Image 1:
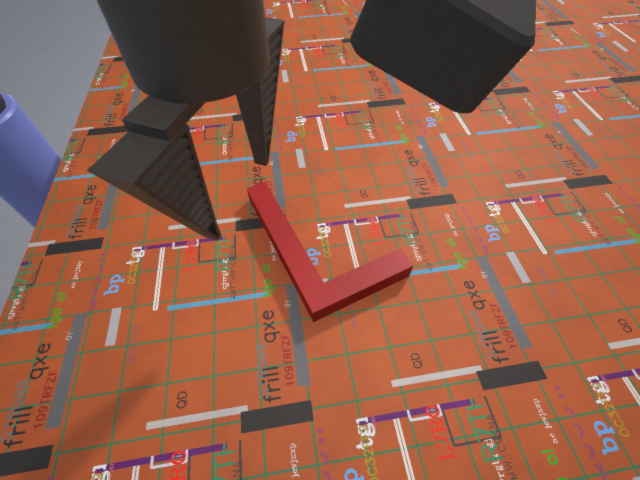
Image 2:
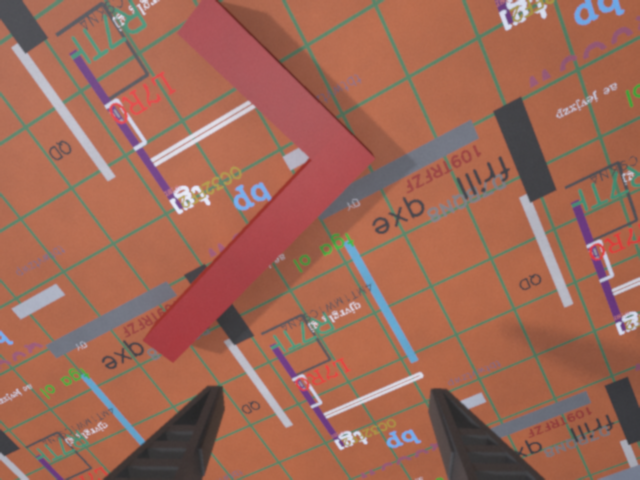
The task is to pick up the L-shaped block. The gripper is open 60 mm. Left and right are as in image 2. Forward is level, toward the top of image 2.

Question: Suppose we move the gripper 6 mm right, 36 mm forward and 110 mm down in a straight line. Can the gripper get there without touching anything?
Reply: No
